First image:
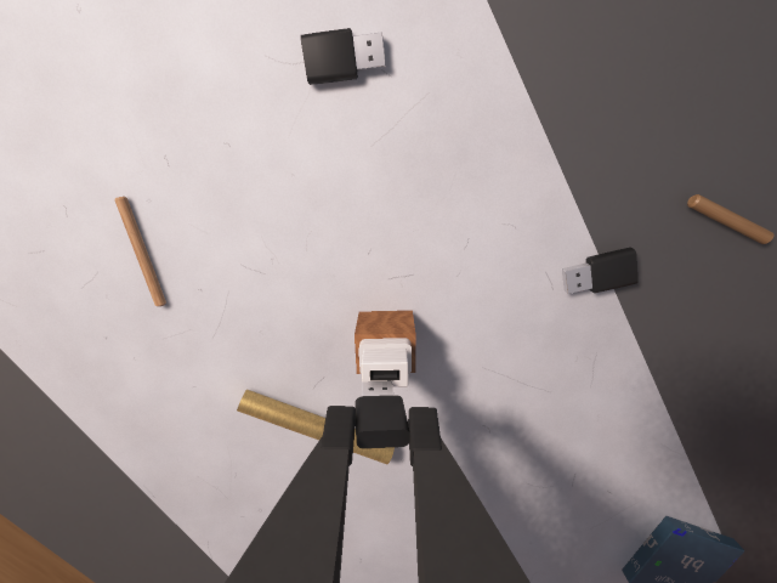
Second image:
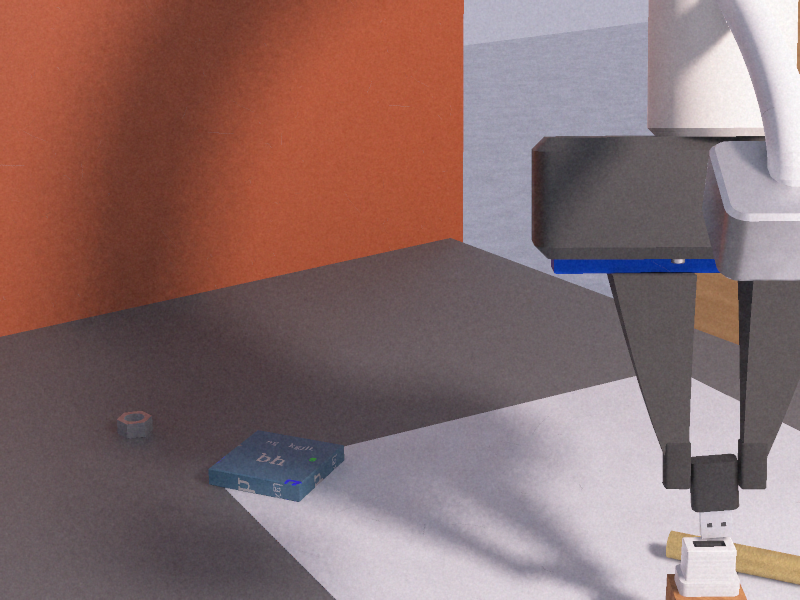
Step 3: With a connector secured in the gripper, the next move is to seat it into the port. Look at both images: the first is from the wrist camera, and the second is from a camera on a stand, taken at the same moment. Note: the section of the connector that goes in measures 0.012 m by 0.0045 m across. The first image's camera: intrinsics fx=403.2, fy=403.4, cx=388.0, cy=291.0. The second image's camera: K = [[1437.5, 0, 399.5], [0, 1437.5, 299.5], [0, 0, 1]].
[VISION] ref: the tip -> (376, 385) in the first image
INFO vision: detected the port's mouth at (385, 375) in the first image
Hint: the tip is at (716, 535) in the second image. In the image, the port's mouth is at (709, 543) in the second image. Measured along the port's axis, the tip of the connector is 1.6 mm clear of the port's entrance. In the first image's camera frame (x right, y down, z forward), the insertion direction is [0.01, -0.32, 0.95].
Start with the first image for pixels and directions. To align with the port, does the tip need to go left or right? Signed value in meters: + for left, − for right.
-0.0031
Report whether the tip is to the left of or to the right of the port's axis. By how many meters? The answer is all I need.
Left, 0.0031 m
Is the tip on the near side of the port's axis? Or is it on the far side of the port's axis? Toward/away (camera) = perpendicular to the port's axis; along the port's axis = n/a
Far side
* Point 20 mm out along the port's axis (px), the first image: (384, 404)
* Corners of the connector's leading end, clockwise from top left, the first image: (362, 381), (391, 380), (391, 390), (362, 391)
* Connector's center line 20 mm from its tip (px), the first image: (380, 416)
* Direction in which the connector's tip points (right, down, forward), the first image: [-0.09, -0.32, 0.94]
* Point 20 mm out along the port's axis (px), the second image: (712, 496)
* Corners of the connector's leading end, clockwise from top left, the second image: (699, 533), (731, 531), (733, 536), (701, 539)
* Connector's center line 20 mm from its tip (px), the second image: (714, 488)
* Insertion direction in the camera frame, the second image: [0.01, 0.95, 0.33]
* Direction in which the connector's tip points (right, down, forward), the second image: [0.11, 0.94, 0.32]
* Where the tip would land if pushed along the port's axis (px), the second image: (716, 538)
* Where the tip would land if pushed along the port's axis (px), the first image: (377, 383)
